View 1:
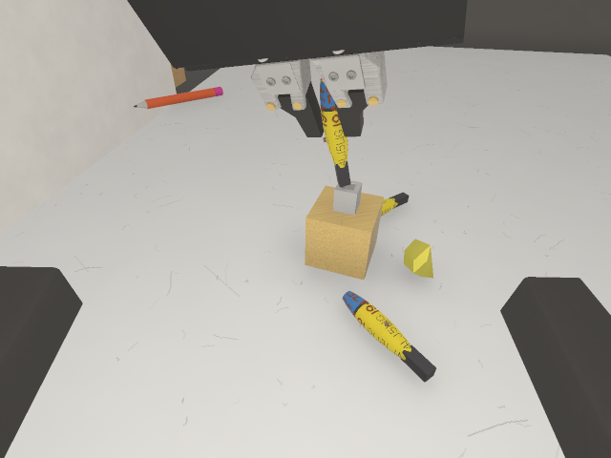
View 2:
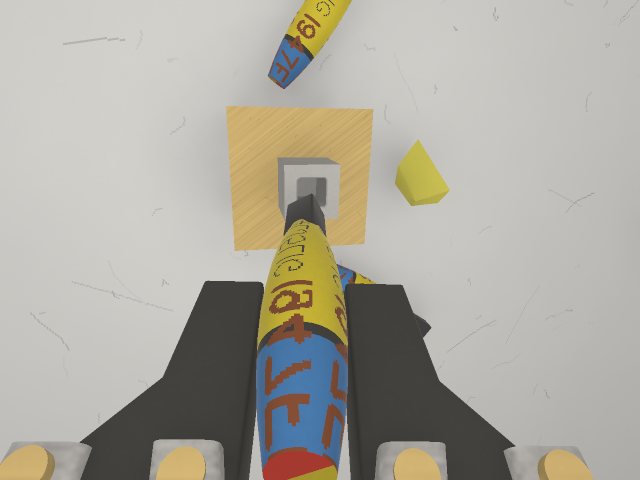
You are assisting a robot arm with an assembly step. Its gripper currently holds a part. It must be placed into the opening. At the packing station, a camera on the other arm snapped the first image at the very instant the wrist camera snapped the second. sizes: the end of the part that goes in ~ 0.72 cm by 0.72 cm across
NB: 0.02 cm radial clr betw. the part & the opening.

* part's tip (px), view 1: [344, 183]
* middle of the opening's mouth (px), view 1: [348, 186]
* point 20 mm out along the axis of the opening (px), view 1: [351, 157]
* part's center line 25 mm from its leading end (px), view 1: [338, 147]
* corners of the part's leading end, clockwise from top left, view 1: [337, 181], [348, 178], [351, 184], [339, 187]
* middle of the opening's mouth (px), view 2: [312, 192]
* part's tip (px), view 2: [306, 210]
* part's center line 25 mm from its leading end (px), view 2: [305, 260]
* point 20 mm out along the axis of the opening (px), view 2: [330, 212]
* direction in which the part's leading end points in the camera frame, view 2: [-0.01, -0.46, 0.89]
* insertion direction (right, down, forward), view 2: [-0.20, -0.33, 0.92]
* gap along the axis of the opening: 0.004 m
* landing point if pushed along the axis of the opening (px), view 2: [303, 206]
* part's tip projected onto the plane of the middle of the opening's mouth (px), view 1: [343, 188]
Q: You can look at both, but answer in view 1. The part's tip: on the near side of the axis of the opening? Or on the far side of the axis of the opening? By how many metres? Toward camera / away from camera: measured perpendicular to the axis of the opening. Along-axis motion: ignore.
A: 0.003 m to the near side
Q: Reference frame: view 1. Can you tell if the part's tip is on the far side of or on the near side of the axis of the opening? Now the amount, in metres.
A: 0.003 m to the near side
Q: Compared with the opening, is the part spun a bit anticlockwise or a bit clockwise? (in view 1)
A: anticlockwise
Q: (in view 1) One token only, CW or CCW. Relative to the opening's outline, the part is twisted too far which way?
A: CCW
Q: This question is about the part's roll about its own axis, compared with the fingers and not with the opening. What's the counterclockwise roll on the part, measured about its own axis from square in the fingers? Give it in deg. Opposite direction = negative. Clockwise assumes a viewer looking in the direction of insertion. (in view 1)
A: 29
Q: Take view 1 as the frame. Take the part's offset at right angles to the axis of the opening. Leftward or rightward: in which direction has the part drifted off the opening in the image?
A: Leftward
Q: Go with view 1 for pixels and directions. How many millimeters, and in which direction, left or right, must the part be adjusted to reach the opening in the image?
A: 3 mm, right
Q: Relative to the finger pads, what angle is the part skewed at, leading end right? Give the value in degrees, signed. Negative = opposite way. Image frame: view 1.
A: 0
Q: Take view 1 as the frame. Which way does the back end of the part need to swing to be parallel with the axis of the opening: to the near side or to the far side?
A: far side
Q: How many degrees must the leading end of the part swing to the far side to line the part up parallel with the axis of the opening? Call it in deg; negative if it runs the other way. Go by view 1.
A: -6
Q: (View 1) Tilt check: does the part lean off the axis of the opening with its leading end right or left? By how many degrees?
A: 12° right
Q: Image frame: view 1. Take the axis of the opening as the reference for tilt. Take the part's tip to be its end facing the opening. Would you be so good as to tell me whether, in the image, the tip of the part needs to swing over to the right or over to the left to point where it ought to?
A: It needs to swing 12° over to the left.
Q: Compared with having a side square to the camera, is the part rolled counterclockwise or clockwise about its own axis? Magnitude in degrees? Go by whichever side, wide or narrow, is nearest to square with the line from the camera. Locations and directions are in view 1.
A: Unclear from this view: probably between 2° clockwise and 38° counterclockwise. I'd look again from closer, or from another side.
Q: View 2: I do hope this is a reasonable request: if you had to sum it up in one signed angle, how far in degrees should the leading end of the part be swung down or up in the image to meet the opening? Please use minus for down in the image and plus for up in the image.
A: -8°
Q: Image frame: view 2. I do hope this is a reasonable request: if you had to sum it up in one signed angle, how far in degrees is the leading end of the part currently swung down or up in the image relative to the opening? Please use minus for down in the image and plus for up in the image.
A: +8°
